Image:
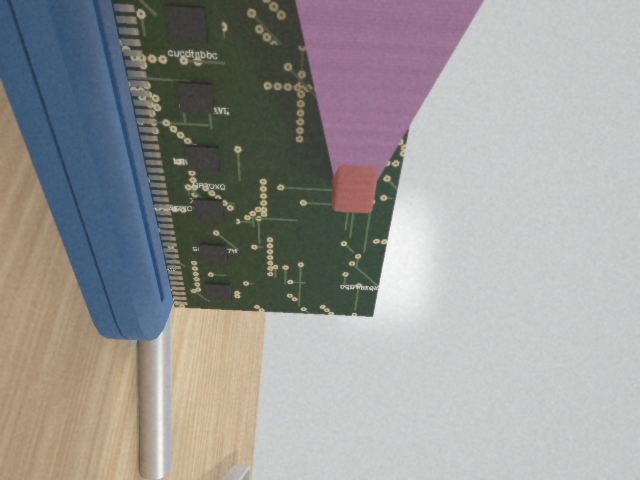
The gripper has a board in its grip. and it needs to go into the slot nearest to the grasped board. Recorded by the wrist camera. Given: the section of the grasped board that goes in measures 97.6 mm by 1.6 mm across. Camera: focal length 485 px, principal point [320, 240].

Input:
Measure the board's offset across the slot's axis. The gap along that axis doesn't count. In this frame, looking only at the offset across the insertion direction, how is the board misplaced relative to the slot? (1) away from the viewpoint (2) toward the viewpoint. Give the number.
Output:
2
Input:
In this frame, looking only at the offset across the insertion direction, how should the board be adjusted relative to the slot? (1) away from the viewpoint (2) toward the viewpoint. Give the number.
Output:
1
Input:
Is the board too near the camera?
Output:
Yes
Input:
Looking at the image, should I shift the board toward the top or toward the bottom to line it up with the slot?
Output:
Shift it toward the top of the image.
